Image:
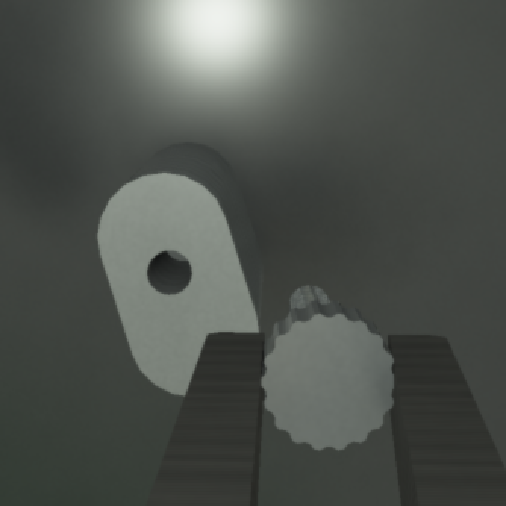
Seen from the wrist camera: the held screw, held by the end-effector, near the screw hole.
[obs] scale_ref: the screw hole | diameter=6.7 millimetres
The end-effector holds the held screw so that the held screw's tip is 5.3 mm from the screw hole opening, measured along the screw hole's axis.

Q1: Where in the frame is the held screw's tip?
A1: x=309, y=305

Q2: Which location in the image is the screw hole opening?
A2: x=169, y=272

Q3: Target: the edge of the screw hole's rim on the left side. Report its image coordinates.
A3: x=147, y=269

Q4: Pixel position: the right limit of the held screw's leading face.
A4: x=329, y=308

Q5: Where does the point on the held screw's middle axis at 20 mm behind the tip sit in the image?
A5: x=319, y=344

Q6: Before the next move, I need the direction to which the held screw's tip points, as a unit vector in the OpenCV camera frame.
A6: [-0.03, 0.04, 1.00]

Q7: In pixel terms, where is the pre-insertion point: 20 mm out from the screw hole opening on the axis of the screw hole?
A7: x=150, y=316

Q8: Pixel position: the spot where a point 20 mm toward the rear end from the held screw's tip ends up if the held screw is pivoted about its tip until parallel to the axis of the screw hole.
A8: x=314, y=356

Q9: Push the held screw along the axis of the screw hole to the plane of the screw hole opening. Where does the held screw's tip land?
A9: x=307, y=294

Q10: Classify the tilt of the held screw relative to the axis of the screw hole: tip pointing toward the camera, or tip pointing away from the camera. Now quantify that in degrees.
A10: Away, 4°

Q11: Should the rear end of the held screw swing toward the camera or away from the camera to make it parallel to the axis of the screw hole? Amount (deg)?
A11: Away, 4°

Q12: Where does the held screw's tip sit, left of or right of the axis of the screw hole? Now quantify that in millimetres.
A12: Right, 20.9 mm

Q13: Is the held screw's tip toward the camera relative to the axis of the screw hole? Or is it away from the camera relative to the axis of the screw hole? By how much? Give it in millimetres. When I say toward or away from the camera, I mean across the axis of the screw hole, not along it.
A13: Away, 0.1 mm

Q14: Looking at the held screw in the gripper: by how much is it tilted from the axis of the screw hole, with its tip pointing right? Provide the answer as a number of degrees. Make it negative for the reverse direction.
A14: -1
